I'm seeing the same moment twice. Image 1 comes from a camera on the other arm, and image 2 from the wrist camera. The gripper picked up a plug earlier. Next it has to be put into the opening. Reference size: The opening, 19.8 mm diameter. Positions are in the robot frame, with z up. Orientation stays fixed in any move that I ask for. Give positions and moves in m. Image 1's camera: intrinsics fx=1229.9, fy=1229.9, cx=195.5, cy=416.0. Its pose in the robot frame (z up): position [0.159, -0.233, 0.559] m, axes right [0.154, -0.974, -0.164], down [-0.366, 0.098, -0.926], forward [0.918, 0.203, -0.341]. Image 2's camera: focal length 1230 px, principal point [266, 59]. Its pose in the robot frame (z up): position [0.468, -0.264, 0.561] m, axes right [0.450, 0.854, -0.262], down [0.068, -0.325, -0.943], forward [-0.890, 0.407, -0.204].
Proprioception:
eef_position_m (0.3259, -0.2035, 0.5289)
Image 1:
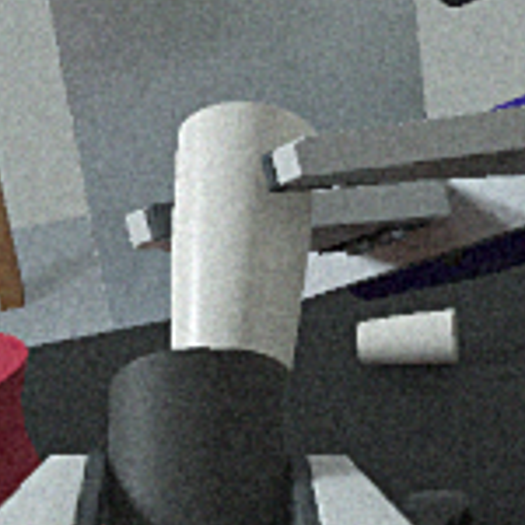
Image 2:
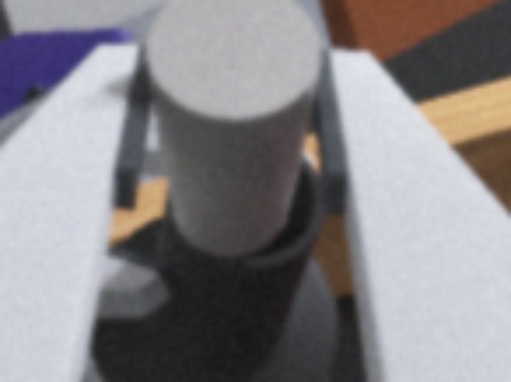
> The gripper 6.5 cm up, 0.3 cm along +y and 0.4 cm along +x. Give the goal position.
(0.3299, -0.2005, 0.5939)
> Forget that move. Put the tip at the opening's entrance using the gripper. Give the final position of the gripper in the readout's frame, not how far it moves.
(0.3230, -0.1993, 0.5282)
